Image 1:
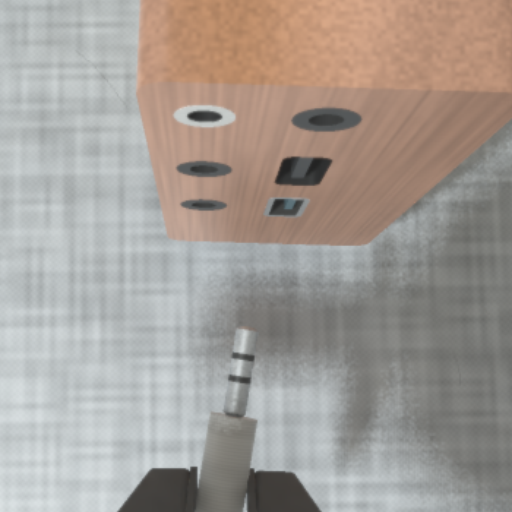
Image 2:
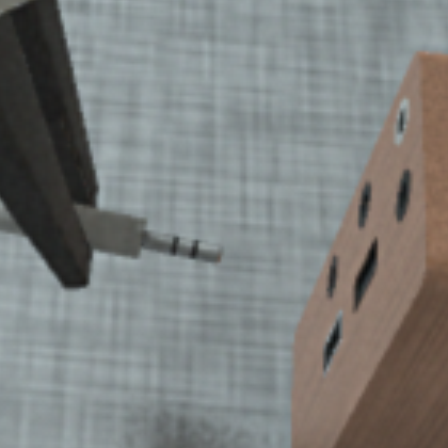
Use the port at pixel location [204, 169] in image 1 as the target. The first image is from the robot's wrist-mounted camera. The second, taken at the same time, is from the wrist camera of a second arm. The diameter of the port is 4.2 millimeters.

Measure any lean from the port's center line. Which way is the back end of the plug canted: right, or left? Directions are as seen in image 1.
It's canted left.

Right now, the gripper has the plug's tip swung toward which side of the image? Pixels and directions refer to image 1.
Right

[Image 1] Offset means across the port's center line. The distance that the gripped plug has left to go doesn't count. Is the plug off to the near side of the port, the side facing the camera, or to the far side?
far

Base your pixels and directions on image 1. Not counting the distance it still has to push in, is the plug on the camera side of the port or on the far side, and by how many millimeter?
On the far side, 9.0 mm.

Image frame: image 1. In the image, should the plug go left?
Yes
